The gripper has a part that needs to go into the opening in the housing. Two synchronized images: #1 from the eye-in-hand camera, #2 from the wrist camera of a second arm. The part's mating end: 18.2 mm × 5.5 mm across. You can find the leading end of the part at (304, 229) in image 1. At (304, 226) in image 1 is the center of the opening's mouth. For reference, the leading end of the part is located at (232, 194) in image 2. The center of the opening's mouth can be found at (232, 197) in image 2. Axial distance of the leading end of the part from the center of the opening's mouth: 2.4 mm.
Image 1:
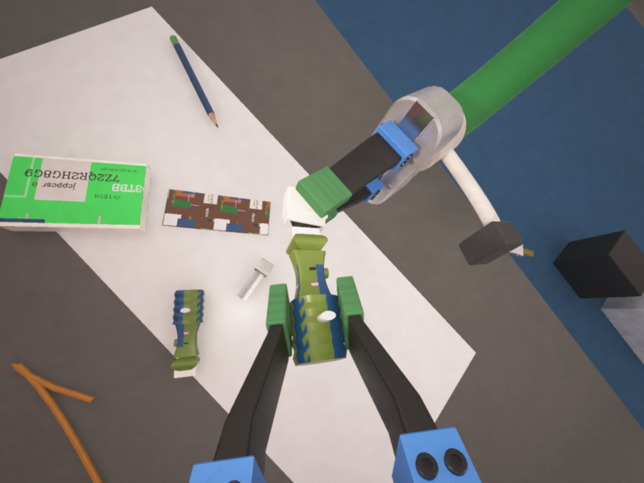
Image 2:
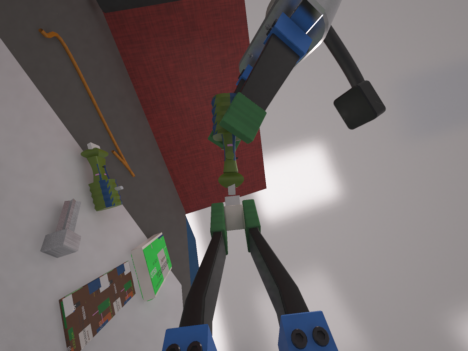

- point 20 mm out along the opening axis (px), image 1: (303, 254)
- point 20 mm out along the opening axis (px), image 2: (229, 173)
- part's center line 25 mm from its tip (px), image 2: (230, 163)
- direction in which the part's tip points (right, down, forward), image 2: [0.05, 1.00, -0.08]
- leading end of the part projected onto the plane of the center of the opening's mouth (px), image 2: (232, 197)
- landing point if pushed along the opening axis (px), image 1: (304, 226)
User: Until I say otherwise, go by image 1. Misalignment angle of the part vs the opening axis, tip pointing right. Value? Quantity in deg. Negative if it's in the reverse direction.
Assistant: -8
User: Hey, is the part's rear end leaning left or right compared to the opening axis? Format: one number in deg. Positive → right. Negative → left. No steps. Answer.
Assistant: +8
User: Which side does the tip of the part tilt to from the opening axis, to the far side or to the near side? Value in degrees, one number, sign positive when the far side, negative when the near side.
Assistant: +1
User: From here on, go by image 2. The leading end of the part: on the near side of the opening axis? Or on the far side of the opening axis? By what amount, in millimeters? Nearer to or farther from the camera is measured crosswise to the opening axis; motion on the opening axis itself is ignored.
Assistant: 0.0 mm
